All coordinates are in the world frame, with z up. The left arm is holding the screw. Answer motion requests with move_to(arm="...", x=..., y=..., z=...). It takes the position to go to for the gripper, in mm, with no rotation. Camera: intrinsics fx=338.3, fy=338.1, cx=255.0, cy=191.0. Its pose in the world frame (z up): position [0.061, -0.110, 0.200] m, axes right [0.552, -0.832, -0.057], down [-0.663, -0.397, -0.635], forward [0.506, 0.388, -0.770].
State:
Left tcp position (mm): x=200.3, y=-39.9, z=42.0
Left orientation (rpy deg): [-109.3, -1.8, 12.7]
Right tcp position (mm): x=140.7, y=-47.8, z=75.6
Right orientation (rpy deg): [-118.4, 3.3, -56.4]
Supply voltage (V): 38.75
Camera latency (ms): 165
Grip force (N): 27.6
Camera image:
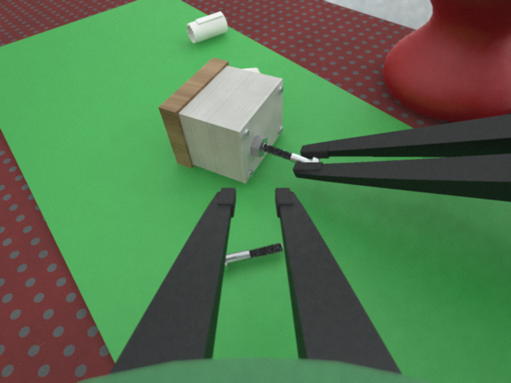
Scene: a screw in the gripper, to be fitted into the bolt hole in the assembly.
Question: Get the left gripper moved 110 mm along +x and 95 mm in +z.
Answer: move_to(arm="left", x=310.3, y=-39.9, z=137.0)
